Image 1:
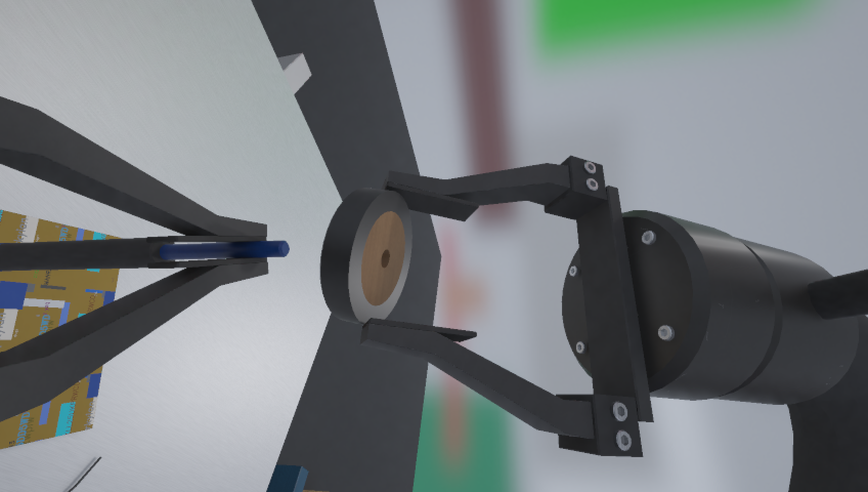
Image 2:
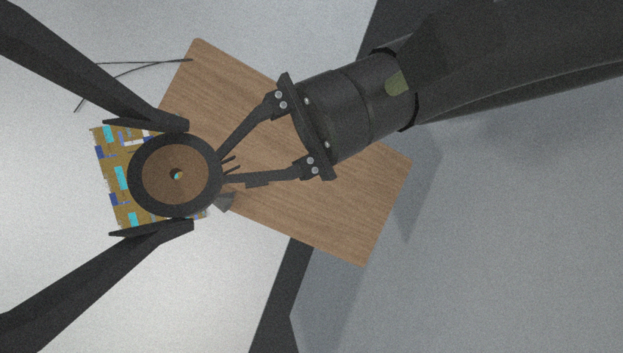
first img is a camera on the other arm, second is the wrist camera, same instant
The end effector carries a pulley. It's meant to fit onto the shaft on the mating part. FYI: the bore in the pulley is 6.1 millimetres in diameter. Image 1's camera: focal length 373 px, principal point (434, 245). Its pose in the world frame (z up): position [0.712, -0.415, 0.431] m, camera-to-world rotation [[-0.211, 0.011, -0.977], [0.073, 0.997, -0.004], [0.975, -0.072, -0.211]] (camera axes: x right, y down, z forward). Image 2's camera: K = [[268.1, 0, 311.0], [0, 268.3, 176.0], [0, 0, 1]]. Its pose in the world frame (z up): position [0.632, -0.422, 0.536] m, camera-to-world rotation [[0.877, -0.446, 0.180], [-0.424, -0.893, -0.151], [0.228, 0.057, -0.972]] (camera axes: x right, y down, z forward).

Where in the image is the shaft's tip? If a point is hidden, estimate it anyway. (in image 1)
(285, 248)

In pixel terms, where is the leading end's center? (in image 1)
(359, 253)

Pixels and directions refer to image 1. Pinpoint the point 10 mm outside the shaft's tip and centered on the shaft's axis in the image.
(311, 247)

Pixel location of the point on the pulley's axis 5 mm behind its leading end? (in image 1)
(372, 256)

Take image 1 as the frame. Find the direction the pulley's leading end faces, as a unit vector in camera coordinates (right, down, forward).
[-0.94, -0.15, 0.31]

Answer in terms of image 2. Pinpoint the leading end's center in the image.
(180, 177)

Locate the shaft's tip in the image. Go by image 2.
(192, 180)

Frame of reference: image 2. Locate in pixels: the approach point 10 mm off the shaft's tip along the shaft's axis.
(189, 181)

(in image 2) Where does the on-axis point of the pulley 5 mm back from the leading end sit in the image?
(178, 175)

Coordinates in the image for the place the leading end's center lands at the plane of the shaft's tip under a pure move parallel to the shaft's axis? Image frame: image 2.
(192, 176)

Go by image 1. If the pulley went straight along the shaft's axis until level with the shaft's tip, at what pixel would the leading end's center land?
(284, 255)

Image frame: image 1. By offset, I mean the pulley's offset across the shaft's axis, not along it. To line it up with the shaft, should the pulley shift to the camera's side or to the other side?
the other side

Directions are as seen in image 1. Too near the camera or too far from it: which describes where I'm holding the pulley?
Too near the camera.

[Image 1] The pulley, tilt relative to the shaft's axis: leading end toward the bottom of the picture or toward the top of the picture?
Up

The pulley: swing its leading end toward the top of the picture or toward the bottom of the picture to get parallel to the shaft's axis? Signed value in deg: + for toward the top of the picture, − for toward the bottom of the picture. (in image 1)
-10.2

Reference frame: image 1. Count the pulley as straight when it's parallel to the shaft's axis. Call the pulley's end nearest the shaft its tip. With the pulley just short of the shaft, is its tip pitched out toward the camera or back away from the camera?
Back away from the camera

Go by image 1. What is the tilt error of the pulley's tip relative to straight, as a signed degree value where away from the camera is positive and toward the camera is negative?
+5.6°
